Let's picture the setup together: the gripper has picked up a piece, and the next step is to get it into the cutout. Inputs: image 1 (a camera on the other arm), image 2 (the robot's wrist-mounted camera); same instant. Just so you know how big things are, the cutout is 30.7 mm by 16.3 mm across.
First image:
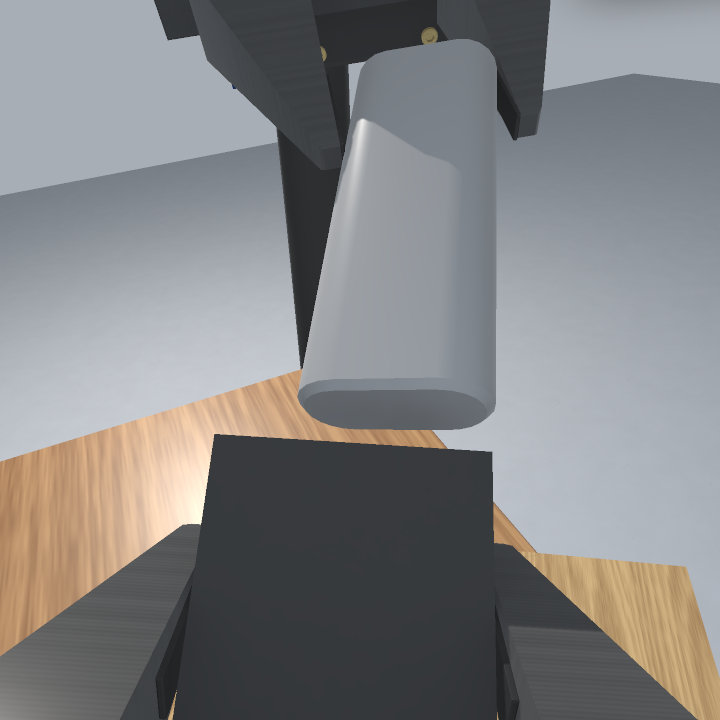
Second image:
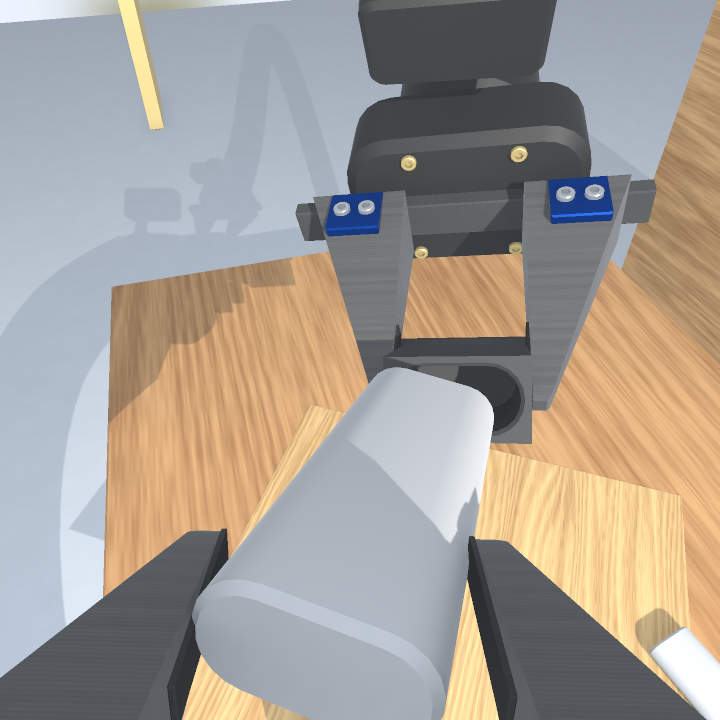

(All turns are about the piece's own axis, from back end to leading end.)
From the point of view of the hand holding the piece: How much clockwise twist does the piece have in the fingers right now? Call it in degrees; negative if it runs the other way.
+10

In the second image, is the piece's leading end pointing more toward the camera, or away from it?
Away

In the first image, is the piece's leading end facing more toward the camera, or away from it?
Toward

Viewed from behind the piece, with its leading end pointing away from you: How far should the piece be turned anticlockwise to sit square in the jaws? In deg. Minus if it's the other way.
+10

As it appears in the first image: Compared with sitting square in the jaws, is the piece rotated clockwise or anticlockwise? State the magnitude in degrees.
Anticlockwise, 10°
